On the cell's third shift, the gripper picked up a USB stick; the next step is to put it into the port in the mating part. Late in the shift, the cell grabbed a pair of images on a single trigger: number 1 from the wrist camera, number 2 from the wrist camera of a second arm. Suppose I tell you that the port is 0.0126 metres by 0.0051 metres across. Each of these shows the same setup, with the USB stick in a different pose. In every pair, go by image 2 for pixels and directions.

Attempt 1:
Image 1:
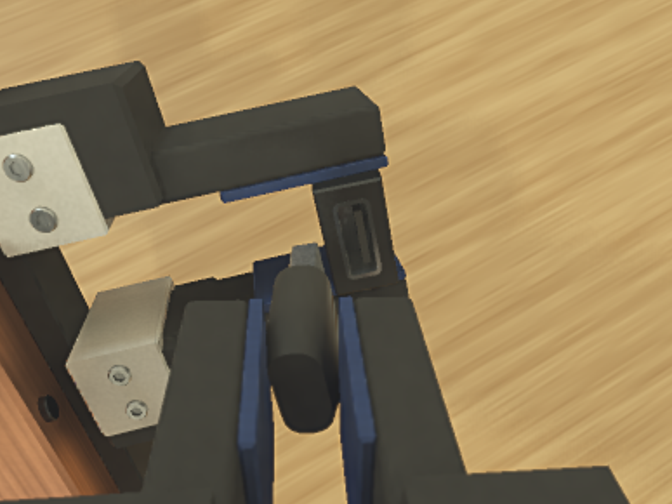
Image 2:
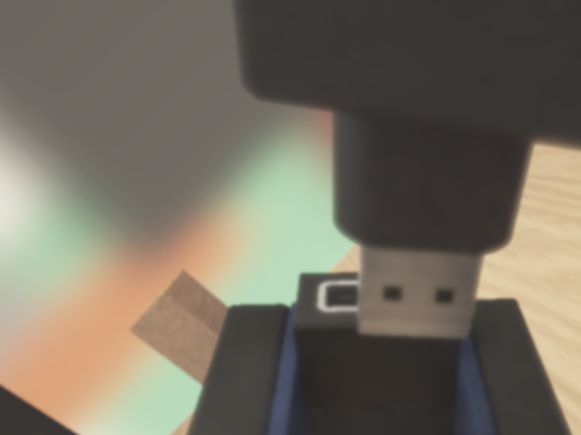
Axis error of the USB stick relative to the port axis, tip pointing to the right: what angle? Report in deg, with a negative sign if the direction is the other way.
-5

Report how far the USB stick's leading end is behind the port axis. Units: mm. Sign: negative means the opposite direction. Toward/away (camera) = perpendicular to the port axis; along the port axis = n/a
-9.0

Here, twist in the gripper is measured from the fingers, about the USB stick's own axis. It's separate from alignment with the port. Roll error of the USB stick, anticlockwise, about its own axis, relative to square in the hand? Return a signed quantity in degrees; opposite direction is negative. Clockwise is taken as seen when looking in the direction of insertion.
11

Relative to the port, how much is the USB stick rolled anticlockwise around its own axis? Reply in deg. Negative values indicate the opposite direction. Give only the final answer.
-1

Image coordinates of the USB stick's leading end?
(412, 323)

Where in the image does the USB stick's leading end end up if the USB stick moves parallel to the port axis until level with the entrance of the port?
(412, 339)

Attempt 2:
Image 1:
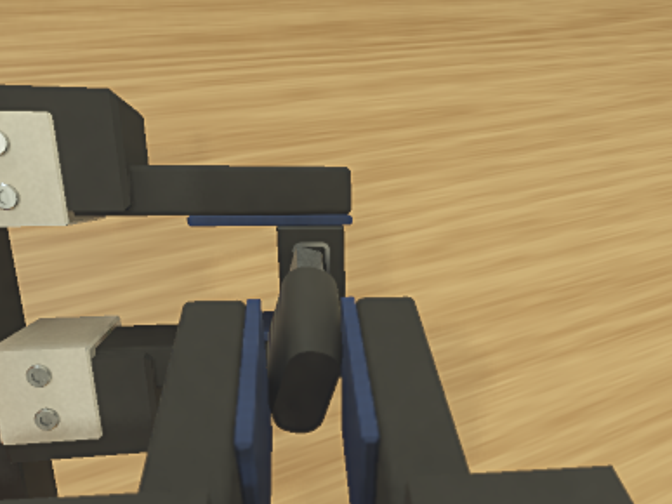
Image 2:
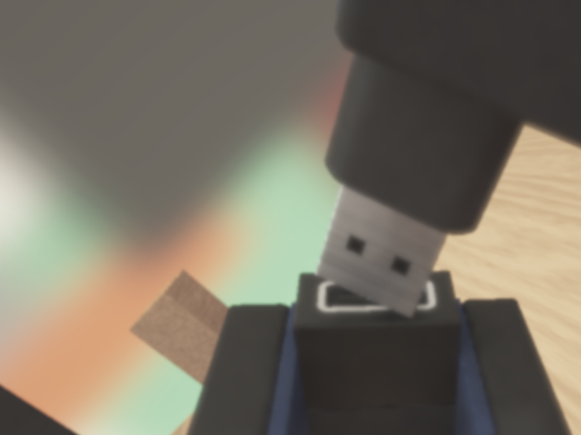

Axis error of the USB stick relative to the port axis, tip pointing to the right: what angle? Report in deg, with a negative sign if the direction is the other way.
-20

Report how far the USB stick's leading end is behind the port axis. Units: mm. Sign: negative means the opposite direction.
-2.2

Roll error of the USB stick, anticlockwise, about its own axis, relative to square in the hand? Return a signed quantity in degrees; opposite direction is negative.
-17

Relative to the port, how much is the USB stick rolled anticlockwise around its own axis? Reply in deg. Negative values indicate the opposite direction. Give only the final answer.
-17

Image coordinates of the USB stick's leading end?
(368, 289)

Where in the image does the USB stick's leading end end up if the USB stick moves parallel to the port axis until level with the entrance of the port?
(369, 305)

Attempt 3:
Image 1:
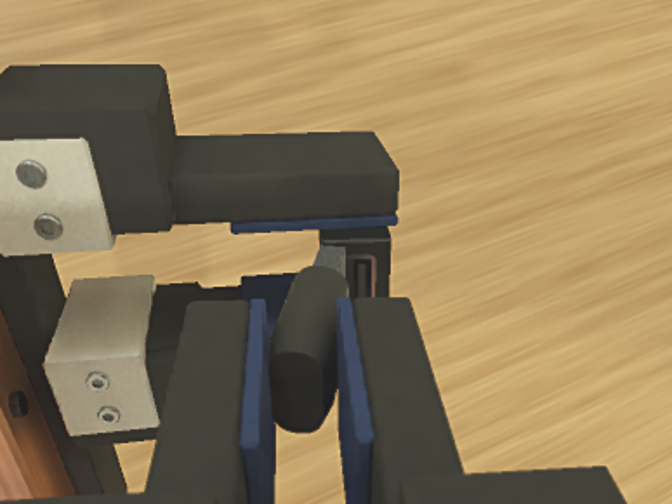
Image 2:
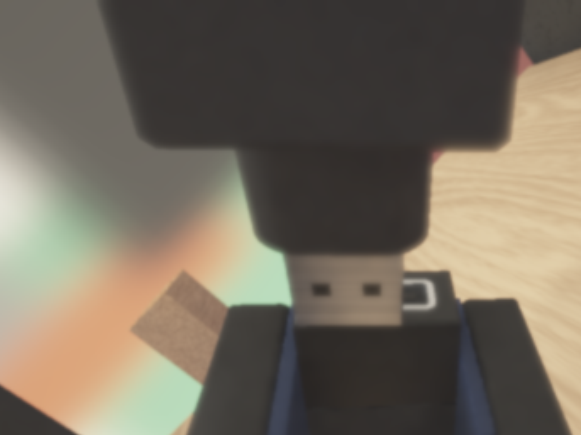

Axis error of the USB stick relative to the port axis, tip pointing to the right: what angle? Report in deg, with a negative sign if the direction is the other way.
0

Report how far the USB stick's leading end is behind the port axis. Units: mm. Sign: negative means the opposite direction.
-4.4

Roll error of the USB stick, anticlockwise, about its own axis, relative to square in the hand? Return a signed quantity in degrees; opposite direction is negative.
0

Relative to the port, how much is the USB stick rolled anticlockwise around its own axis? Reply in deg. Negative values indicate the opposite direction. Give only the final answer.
-1

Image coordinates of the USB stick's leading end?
(350, 312)

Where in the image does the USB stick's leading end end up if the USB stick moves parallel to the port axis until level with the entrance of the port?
(350, 316)
